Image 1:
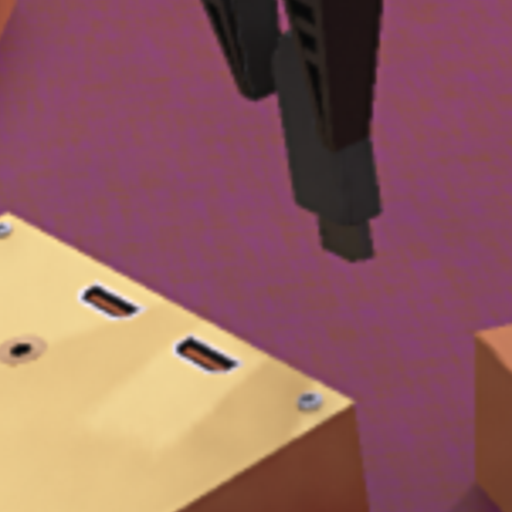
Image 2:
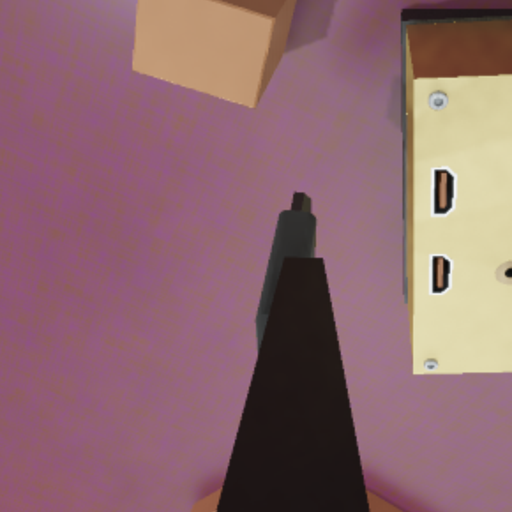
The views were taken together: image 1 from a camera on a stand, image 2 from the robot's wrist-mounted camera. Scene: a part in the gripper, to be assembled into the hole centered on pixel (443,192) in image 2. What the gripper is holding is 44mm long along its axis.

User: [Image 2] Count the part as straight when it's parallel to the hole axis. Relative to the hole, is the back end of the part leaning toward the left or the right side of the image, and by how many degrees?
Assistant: Toward the left side, 4 degrees
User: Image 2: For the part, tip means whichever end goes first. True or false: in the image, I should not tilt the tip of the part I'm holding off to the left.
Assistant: False
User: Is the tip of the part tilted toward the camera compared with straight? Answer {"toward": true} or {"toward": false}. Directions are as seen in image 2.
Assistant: {"toward": true}
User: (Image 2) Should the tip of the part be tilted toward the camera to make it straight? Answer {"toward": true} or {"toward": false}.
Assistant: {"toward": false}
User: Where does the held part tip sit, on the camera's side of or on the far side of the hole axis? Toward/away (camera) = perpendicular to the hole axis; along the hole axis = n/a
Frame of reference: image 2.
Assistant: far side
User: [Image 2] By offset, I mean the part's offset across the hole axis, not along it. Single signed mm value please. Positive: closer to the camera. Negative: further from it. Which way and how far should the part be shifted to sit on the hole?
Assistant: 2.1
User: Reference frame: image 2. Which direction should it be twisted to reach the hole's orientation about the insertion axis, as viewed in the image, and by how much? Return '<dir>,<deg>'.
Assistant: counterclockwise,7
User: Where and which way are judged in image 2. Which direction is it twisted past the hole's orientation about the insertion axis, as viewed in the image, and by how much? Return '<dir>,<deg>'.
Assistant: clockwise,7
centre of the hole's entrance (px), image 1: (204, 356)
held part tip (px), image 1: (345, 252)
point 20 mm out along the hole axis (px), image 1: (188, 264)
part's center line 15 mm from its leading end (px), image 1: (333, 180)
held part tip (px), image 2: (302, 211)
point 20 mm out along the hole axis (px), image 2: (452, 245)
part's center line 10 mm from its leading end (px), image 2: (297, 240)
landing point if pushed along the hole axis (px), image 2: (303, 202)
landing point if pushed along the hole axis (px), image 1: (347, 268)
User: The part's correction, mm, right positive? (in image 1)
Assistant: -28.8 mm
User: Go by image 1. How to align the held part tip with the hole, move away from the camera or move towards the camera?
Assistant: towards
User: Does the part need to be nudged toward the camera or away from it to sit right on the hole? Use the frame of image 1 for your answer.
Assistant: Toward it
